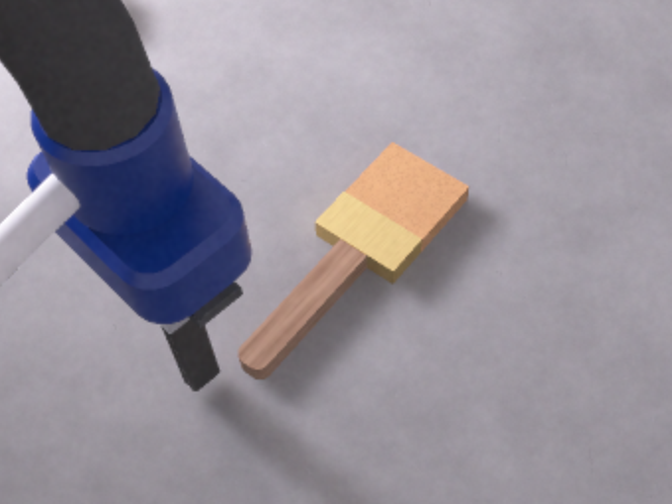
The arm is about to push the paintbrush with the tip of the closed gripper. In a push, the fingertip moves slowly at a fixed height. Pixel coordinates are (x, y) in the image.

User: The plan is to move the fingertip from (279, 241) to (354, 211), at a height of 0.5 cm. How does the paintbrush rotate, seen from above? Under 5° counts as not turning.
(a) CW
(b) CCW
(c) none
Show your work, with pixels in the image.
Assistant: In the image, it goes mostly right.
The center of mass is at (362, 244).
The push's line passes above the center of mass.
Pushing right, above the center of mass, turns it clockwise.
Answer: a
